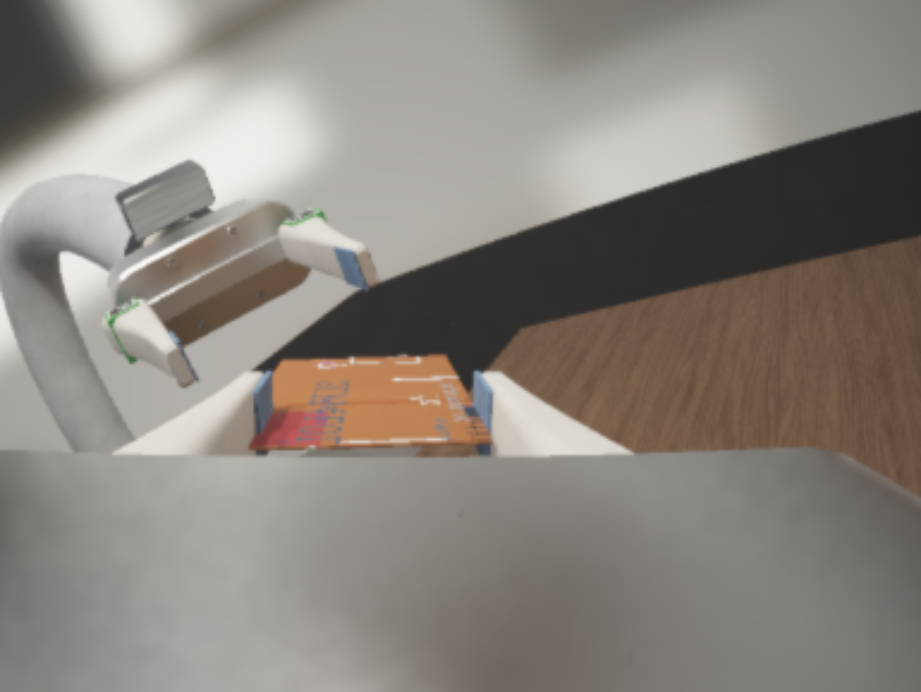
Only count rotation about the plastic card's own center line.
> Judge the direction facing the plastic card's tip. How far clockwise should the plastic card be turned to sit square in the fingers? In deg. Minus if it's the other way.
-2
